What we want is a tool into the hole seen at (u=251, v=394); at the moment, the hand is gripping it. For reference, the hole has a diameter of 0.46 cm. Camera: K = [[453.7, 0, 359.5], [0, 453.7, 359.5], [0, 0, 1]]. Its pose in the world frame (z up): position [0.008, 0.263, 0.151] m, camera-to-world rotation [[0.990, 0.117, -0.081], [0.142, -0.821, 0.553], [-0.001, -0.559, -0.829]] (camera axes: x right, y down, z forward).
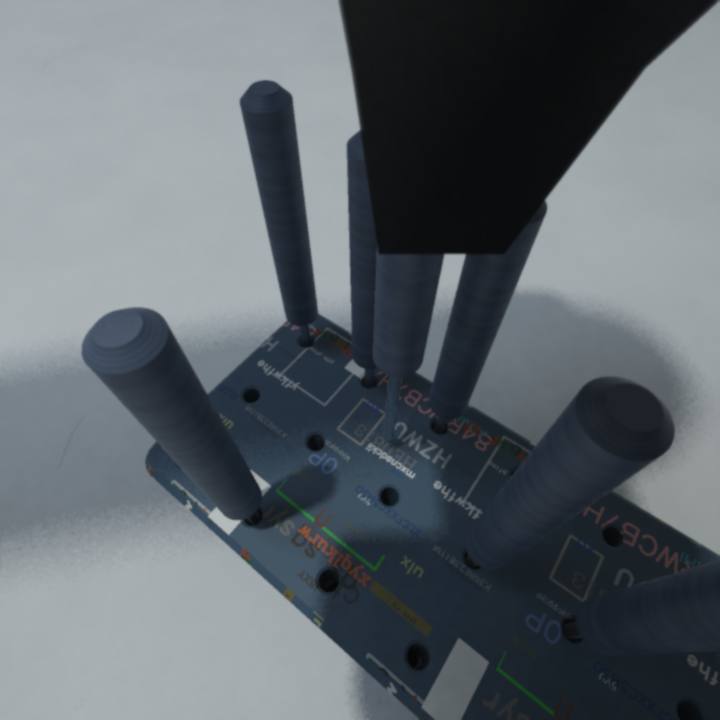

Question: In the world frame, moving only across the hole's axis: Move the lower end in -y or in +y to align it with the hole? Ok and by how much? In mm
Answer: 10 mm +y
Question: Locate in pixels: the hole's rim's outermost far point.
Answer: x=250, y=387
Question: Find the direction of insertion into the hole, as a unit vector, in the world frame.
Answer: [0.00, 0.00, -1.00]
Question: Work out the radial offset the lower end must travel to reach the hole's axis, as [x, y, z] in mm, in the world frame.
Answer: [-38.5, 10.0, 0.0]
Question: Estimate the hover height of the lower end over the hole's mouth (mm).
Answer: 4
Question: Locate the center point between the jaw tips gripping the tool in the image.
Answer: x=433, y=202
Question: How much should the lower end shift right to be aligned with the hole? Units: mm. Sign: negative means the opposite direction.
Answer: -33
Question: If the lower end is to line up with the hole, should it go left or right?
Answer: Left
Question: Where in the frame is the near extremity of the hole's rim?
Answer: x=251, y=401
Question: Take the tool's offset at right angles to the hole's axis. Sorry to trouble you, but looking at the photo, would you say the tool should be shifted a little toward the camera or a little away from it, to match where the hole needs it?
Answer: away
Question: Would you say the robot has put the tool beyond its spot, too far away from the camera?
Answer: No
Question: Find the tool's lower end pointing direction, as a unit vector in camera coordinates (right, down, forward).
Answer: [0.00, 0.56, 0.83]
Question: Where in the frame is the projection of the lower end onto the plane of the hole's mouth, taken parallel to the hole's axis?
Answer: x=387, y=447
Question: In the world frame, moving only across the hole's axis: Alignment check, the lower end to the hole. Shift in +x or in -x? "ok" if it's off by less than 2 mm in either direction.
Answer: -x
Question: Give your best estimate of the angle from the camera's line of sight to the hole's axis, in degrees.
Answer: 32
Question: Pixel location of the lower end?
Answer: x=387, y=441
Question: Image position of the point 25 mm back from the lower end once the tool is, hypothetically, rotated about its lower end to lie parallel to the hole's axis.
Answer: x=393, y=390
